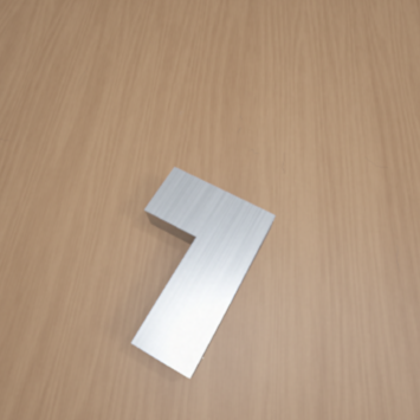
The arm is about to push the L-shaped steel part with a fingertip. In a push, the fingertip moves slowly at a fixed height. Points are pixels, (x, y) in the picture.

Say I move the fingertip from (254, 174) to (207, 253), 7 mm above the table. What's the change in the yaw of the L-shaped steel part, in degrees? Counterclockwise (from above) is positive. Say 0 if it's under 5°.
0
